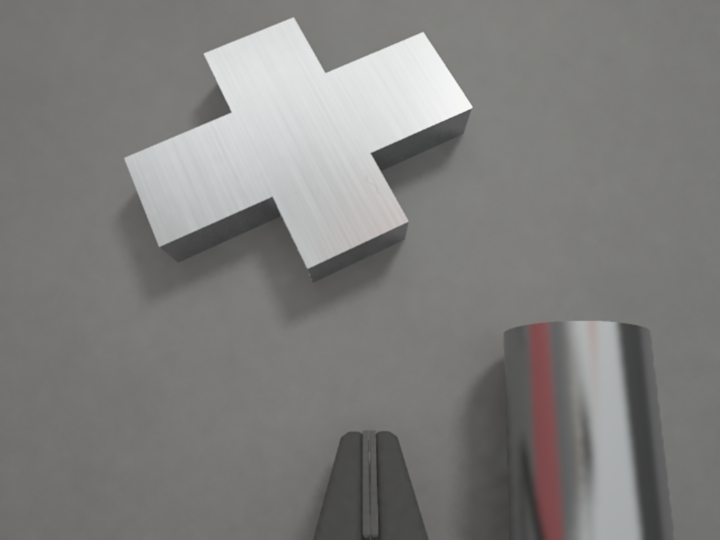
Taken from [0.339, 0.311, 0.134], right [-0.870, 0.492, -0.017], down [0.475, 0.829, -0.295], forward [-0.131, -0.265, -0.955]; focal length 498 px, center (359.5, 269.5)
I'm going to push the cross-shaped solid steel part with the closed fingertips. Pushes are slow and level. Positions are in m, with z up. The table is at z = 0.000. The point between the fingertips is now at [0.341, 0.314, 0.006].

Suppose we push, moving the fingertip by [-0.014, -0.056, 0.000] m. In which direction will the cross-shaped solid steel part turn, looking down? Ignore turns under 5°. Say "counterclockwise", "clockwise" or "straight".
straight

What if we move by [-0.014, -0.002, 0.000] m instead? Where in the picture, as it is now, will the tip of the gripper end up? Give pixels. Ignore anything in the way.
[413, 402]

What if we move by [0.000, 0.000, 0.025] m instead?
[369, 441]
